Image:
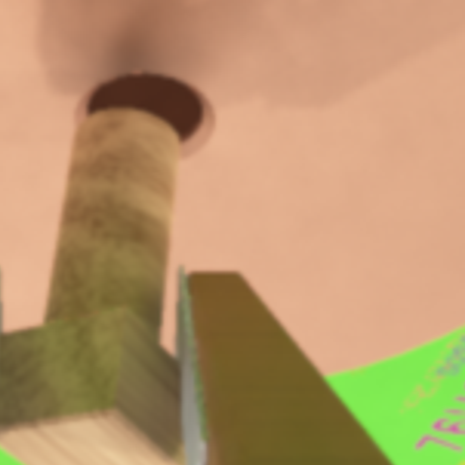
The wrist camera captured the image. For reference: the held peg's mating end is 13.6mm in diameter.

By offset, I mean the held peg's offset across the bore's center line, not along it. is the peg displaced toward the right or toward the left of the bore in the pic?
toward the left
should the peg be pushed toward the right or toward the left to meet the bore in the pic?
toward the right
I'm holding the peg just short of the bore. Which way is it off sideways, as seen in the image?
Left.
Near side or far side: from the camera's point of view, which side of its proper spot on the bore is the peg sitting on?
Near side
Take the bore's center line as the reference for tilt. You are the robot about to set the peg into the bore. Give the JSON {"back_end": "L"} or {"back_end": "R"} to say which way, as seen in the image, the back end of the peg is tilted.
{"back_end": "L"}
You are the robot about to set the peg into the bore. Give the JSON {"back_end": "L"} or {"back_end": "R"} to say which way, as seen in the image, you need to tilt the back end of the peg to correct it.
{"back_end": "R"}
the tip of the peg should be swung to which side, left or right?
left
